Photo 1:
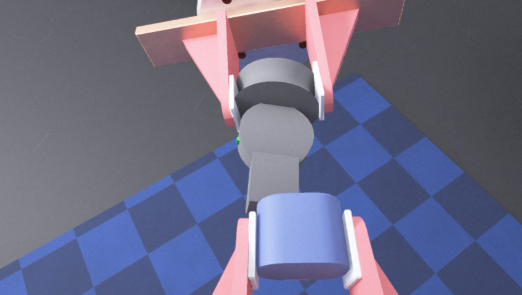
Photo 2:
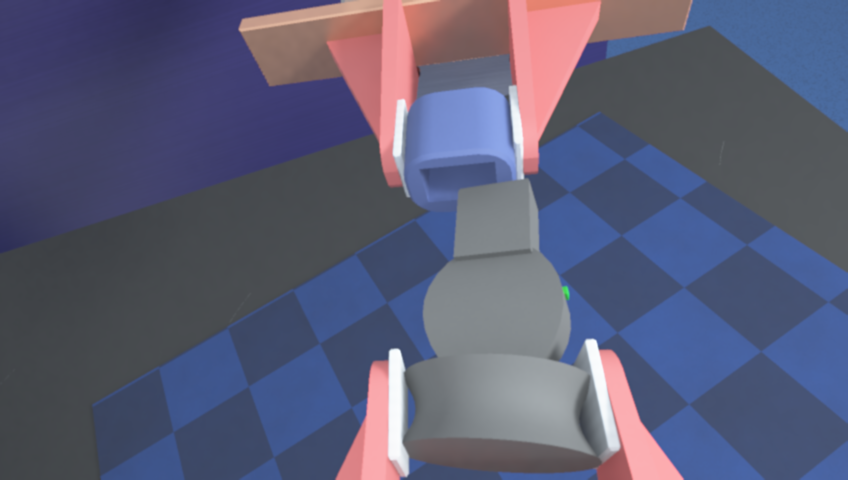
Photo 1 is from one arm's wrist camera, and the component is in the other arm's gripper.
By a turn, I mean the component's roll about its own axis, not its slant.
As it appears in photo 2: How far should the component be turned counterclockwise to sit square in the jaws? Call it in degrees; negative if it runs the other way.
-17
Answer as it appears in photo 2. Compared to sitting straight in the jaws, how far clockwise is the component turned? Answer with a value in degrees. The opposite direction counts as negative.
-17
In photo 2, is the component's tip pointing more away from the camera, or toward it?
away
